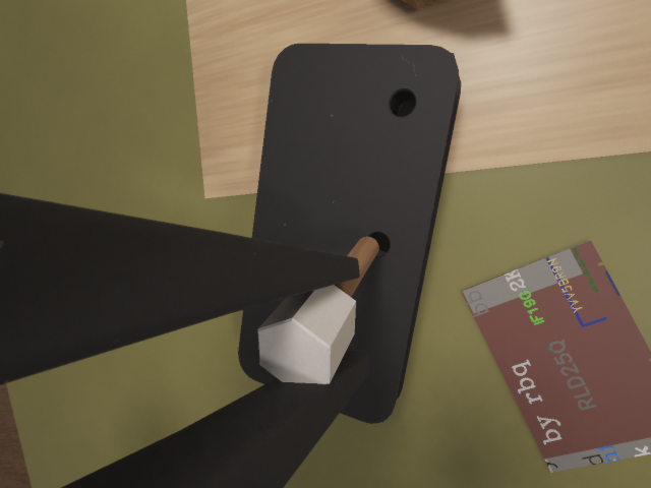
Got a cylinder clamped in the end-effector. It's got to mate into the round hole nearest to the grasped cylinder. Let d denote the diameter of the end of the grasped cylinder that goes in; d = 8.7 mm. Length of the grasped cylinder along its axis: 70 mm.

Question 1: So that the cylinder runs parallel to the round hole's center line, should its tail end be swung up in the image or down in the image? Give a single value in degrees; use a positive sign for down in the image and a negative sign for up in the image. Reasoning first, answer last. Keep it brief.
Tip at [368, 247]
50 mm back along its center line: [323, 312]
If it were straight, that would be at [316, 266]
The difference has a component of 46.4 px down in the image
At about 3.68 px/mm, that's 46.4 / 3.68 = 12.6 mm
Its tail end leans asin(12.6 / 50) = 15° that way, so its tip points up in the image
=> -15

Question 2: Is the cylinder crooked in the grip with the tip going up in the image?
Yes

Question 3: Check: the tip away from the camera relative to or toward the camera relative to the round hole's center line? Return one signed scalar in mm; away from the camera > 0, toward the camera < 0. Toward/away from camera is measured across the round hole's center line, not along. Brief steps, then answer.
Tip at [368, 247], round hole at [377, 244]
Gap along the axis ≈ 8.7 mm
Pushed straight in, it lands at [373, 244]
Its miss has a component of 3.4 px away from the camera
Scale that way ≈ 2.37 px/mm
Offset = 3.4 / 2.37 = 1.4 mm
=> 1.4
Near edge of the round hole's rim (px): [388, 240]
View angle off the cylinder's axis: 26°
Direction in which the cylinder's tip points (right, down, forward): [0.34, -0.35, 0.87]
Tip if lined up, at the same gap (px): [371, 246]
